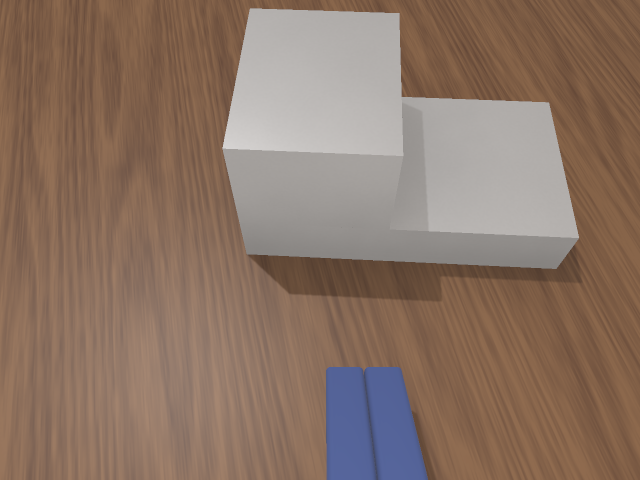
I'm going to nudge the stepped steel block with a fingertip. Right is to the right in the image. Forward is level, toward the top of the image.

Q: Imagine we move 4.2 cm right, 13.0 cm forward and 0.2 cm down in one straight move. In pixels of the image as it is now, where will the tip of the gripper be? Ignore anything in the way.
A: [460, 39]

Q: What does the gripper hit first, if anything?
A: The stepped steel block
